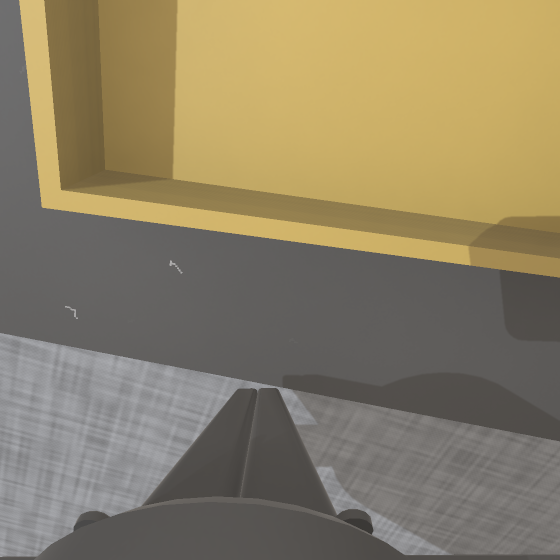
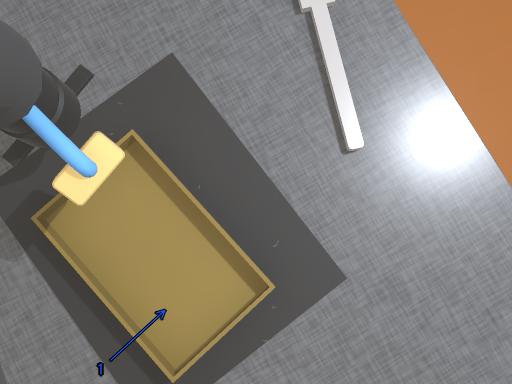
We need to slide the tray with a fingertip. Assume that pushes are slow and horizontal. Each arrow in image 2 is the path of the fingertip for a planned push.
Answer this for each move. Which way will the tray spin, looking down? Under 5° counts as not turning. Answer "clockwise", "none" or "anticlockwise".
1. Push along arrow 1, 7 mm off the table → anticlockwise
